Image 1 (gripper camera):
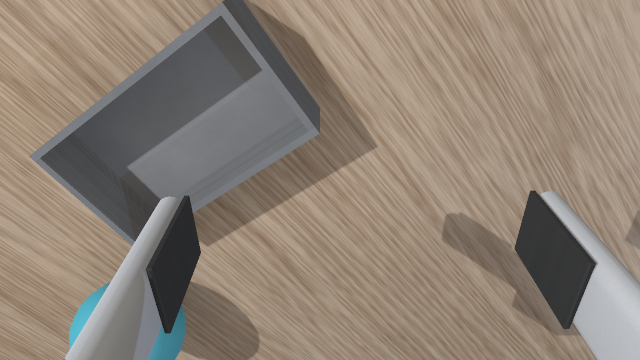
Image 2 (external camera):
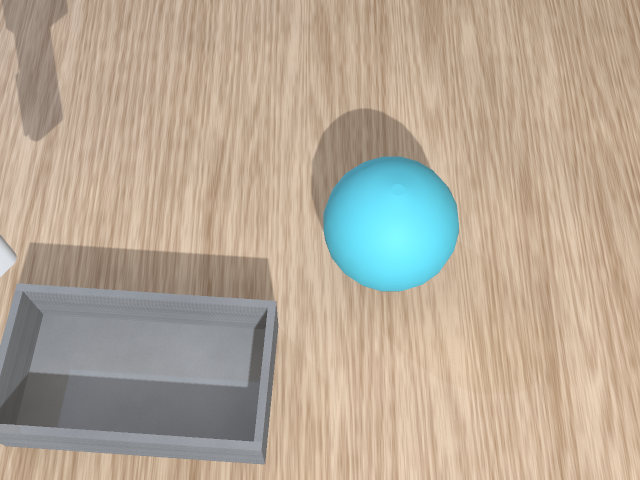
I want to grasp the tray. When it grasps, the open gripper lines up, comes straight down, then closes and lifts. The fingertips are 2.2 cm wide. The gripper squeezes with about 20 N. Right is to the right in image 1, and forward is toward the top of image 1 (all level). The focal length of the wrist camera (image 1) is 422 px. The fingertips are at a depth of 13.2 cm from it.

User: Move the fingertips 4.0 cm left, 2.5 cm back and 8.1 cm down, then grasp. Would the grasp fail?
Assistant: Yes.

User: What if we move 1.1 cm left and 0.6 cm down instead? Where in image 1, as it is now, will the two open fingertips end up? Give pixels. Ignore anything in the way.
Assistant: (167, 214) and (481, 210)

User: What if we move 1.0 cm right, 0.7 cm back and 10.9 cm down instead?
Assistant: (267, 116) and (454, 113)

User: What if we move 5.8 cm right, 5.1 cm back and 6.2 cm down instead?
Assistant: (358, 233) and (562, 230)

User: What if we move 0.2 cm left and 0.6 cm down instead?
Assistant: (194, 213) and (507, 209)

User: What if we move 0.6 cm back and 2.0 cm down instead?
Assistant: (212, 204) and (494, 200)

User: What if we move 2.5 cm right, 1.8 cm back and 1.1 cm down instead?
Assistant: (281, 246) and (568, 243)

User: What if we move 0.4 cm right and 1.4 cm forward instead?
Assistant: (204, 187) and (547, 182)
